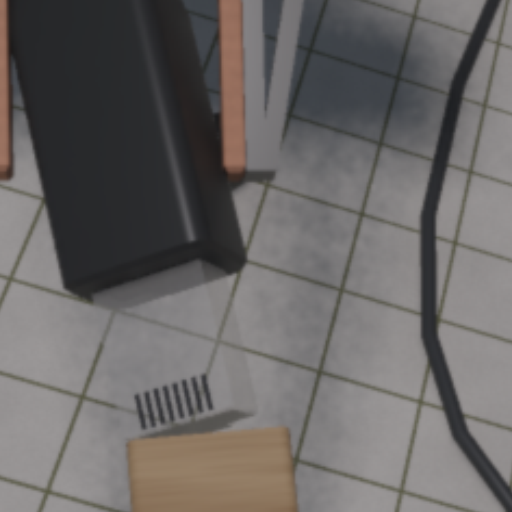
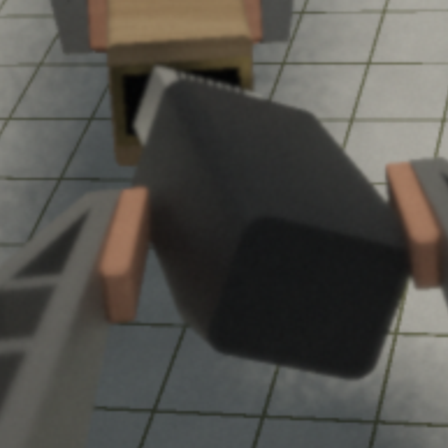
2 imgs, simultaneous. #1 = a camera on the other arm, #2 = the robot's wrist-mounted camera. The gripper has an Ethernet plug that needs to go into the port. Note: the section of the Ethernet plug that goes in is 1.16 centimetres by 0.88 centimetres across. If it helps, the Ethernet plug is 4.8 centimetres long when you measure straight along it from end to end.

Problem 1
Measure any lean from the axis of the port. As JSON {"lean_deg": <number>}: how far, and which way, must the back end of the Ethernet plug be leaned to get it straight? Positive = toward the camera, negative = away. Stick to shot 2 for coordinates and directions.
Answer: {"lean_deg": -8}

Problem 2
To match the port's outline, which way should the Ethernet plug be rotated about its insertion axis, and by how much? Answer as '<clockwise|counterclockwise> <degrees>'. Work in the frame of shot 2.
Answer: counterclockwise 23

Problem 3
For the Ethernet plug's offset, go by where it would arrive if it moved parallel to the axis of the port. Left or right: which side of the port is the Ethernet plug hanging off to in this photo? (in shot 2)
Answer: right

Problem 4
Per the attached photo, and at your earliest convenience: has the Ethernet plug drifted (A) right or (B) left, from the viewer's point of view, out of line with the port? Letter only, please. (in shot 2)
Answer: A

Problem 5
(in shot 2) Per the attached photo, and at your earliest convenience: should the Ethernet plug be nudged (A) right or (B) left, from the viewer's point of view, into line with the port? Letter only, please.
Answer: B

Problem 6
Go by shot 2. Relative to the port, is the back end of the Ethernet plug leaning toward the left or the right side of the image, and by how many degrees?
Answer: Toward the right side, 8 degrees

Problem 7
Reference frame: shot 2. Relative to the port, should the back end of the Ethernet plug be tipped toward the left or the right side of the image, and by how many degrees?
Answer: Toward the left side, 8 degrees
